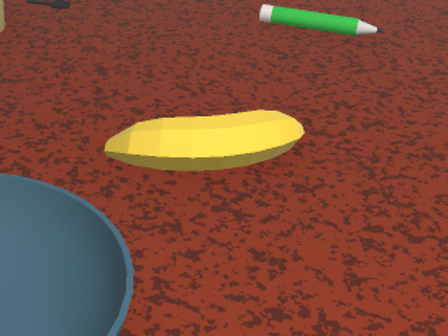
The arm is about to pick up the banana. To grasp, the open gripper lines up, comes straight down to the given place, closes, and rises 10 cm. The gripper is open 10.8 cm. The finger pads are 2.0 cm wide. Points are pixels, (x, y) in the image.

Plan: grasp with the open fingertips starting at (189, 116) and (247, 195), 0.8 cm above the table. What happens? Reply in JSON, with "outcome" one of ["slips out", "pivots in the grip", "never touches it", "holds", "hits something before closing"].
{"outcome": "holds"}
